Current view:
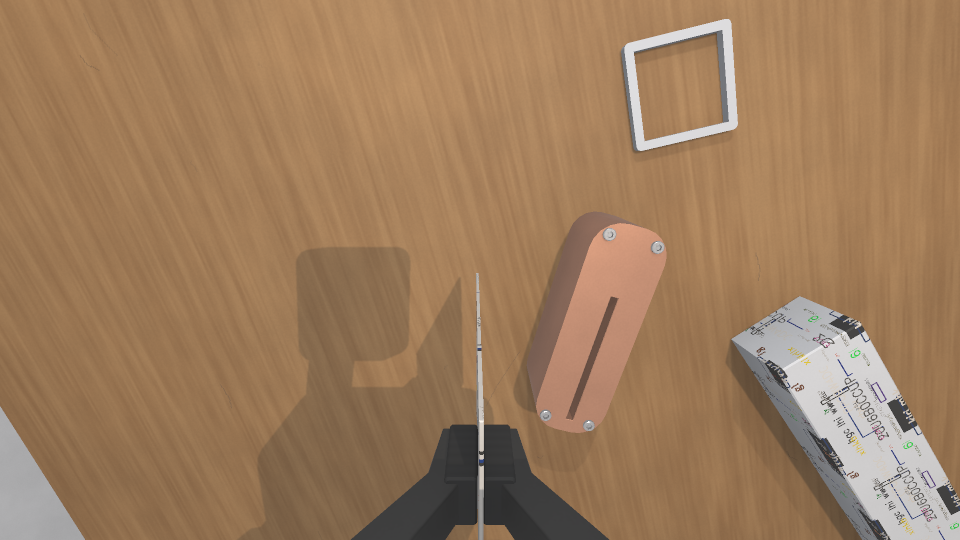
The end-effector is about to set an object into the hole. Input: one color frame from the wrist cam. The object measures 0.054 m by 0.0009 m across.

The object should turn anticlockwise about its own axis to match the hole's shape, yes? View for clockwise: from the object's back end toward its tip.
no

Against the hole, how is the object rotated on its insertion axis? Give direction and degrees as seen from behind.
Anticlockwise 15°

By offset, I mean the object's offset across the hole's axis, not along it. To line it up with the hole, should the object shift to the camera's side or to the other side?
the other side

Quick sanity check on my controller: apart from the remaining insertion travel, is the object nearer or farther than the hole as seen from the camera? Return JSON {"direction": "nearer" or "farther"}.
{"direction": "nearer"}

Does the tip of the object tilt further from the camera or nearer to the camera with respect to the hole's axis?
nearer

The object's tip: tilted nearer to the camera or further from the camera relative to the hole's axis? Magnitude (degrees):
3° nearer

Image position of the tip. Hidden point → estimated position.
[477, 337]

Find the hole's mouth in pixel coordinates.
[591, 361]

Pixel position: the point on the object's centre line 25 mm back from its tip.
[478, 371]

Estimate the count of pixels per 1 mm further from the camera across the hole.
2.2

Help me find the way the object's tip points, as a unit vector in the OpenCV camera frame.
[-0.01, -0.30, 0.95]

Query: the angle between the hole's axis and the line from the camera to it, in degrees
31

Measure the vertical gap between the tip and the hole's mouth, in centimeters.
0.1

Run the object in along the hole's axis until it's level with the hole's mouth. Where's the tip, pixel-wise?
[477, 336]

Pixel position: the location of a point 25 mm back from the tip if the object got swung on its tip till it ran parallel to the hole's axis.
[477, 368]
